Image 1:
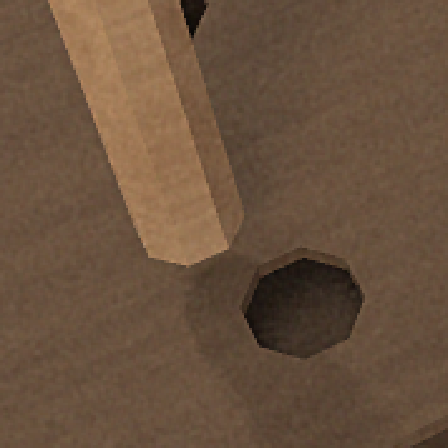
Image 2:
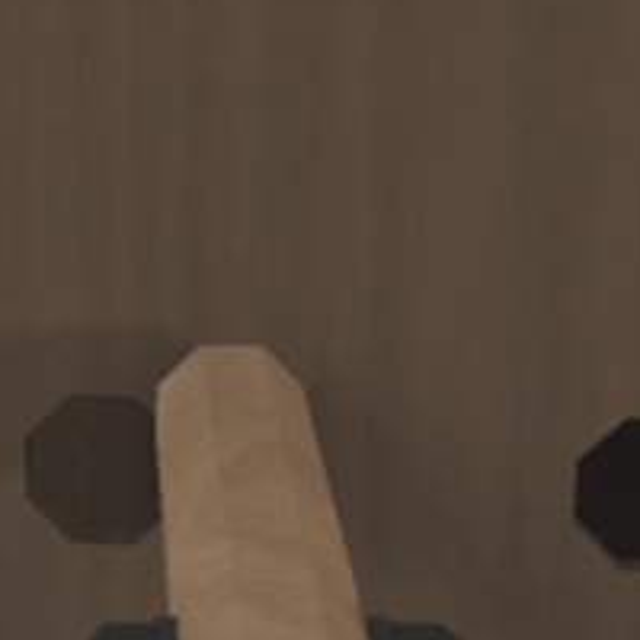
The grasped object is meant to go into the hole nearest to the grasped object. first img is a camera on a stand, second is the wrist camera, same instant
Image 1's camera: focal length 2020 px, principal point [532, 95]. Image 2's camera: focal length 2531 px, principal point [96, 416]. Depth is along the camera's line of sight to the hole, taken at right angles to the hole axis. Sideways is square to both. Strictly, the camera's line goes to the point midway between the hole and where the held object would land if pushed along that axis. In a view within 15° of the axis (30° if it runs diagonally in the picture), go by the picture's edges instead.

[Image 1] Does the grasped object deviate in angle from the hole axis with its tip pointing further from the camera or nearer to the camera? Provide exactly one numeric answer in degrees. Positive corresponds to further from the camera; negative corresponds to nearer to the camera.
-8
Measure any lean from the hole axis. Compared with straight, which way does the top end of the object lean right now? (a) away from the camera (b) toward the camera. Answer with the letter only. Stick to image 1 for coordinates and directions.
a
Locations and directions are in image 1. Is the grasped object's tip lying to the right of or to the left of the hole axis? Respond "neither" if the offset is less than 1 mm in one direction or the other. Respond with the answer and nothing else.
left
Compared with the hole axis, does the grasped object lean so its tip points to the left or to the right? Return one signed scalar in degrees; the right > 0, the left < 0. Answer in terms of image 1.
0
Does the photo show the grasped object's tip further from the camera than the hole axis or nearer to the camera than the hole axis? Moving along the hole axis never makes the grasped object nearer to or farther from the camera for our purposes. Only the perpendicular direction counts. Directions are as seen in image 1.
further
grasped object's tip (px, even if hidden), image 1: [190, 223]
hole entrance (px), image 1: [302, 302]
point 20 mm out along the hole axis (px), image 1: [280, 220]
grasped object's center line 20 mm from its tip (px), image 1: [152, 112]
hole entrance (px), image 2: [102, 470]
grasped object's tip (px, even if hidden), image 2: [229, 412]
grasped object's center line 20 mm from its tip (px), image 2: [243, 496]
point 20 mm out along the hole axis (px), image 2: [65, 549]
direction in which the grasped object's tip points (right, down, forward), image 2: [0.00, -0.30, 0.95]
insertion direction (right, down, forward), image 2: [0.15, -0.28, 0.95]
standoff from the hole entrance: 7 mm
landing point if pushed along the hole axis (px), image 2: [237, 387]
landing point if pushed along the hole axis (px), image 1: [201, 253]
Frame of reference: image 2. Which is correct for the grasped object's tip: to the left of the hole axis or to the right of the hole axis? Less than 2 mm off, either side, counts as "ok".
right
